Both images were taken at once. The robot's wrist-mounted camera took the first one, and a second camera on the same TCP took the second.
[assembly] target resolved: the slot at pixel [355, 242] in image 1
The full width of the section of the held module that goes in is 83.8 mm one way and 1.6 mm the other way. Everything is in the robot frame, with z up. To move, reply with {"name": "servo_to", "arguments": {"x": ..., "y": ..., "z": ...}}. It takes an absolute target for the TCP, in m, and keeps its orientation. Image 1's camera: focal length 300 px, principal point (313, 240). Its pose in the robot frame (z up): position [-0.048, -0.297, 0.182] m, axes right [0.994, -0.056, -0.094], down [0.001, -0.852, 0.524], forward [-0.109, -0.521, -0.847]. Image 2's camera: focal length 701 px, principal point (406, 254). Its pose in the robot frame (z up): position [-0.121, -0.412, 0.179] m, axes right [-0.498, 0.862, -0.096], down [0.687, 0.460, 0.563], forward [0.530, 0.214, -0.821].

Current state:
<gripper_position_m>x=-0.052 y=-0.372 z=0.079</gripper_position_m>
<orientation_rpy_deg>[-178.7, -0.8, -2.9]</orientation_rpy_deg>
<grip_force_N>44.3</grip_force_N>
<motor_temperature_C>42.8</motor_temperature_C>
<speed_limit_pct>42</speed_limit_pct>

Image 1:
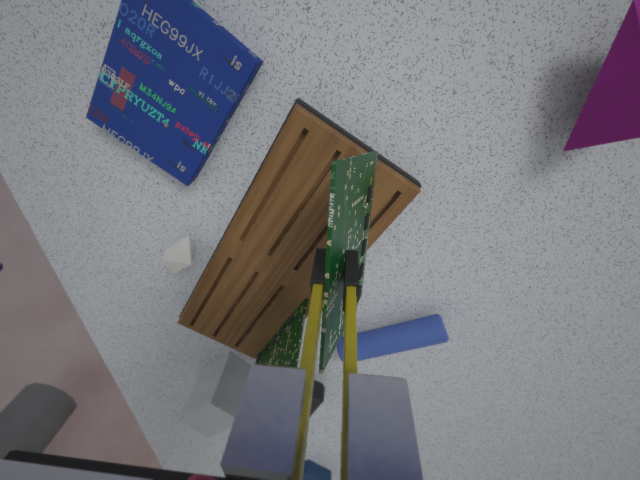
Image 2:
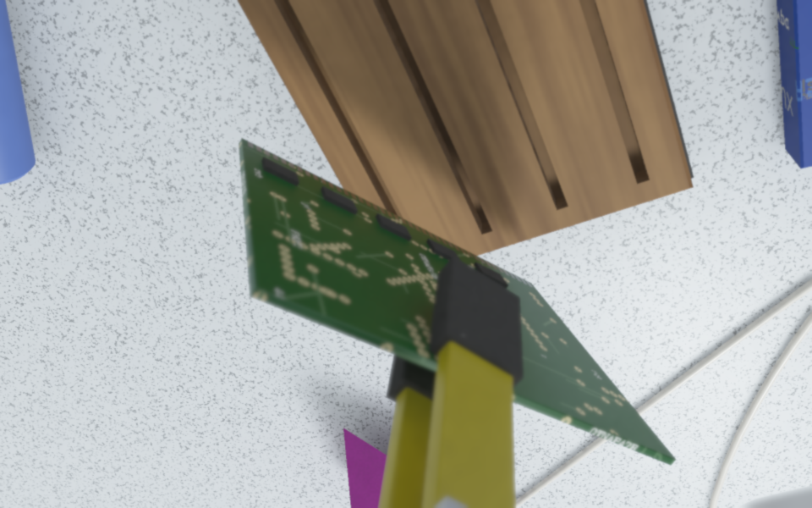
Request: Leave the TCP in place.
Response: {"name": "servo_to", "arguments": {"x": -0.052, "y": -0.372, "z": 0.079}}
